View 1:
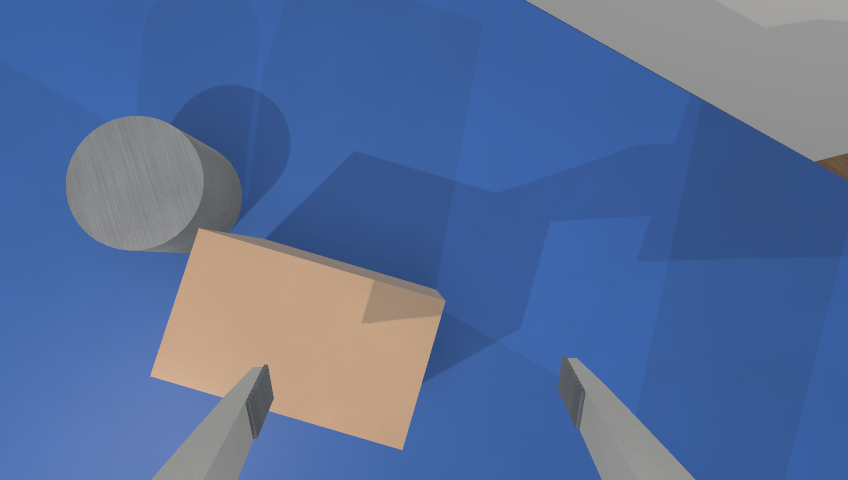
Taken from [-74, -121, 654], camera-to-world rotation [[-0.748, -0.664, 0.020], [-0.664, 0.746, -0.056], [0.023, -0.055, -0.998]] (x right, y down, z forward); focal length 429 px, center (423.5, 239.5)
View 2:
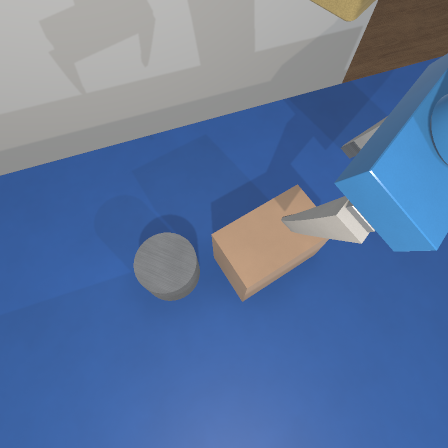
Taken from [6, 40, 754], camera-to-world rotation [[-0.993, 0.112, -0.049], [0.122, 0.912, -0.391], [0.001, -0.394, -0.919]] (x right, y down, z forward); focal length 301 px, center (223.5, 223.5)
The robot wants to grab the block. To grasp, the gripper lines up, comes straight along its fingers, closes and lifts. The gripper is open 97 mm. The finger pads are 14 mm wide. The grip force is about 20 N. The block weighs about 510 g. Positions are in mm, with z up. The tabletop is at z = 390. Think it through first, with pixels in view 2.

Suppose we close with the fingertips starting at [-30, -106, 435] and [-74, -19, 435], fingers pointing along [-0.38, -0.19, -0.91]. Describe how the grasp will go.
Open fingertips: [239, 214] and [291, 283]
Their height above the table: 45 mm
Way in: clear.
The fingers overlap it by 42 mm from their tips.
Width at the pads: 64 mm
Once gripped, the pads press on it head-on.
Weight: about 510 g
Center of mass: [268, 245]
The pads can hold that.
Answer: It's held firmly, and lifts cleanly.
